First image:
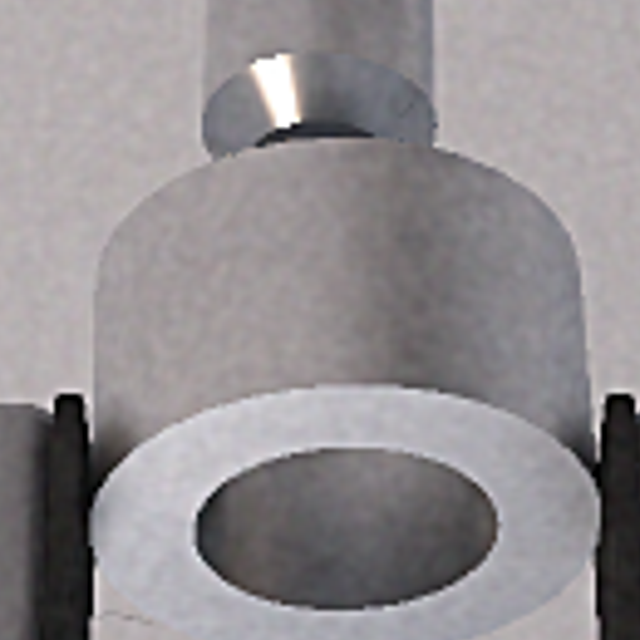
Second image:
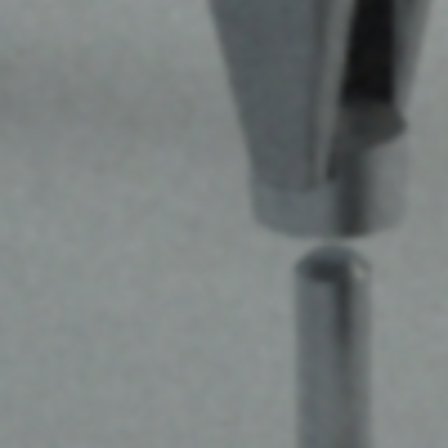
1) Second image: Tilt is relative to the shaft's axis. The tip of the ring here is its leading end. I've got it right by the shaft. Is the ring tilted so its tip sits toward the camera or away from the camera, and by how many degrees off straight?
Tip away from the camera, 1.9°
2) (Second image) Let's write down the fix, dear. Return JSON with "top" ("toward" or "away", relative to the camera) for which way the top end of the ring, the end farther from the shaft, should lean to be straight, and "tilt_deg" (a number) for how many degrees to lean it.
{"top": "away", "tilt_deg": 1.9}
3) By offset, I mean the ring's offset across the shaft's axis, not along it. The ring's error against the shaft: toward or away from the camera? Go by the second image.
Toward
